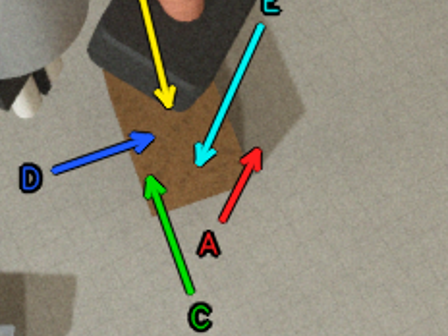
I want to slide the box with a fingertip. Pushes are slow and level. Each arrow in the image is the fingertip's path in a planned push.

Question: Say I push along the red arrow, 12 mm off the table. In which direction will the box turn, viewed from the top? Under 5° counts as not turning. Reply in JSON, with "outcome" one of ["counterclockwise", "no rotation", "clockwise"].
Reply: {"outcome": "counterclockwise"}
